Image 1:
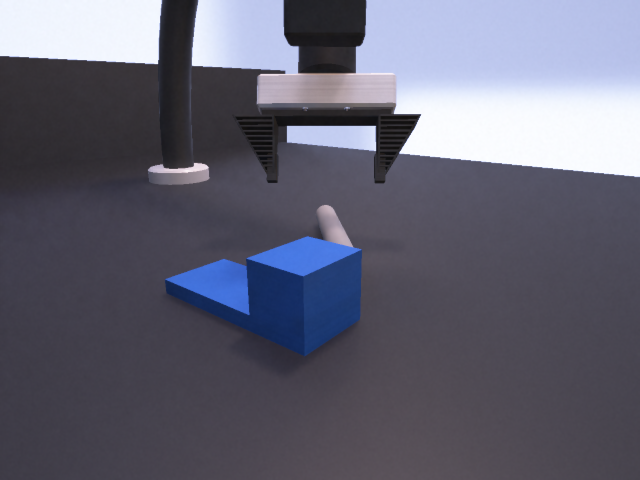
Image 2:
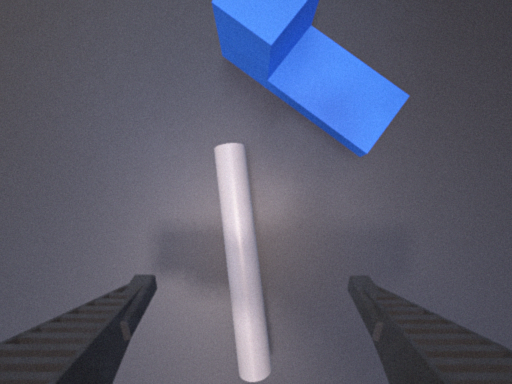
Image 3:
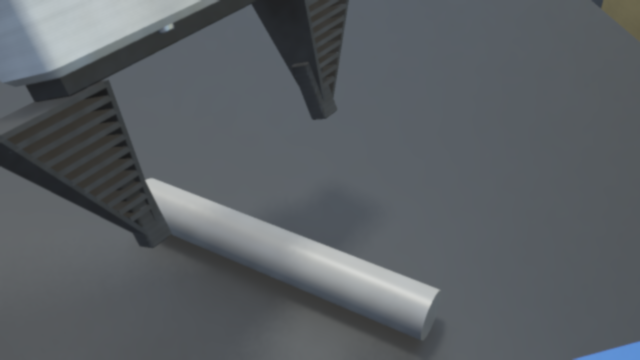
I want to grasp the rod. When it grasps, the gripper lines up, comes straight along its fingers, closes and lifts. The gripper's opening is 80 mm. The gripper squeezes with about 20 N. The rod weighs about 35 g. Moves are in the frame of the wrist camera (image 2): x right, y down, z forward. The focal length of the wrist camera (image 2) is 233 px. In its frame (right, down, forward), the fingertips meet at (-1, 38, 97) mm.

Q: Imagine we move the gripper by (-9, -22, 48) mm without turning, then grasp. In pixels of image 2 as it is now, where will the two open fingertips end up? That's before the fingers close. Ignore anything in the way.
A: (174, 216) and (302, 217)

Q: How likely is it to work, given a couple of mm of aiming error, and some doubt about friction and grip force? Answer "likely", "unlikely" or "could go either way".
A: likely

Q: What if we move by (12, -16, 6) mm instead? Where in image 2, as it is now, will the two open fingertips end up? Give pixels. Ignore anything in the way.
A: (190, 240) and (369, 241)

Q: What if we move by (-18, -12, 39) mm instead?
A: (153, 236) and (290, 237)

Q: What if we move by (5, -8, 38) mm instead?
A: (193, 242) and (330, 243)

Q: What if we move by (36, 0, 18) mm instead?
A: (244, 267) and (405, 268)
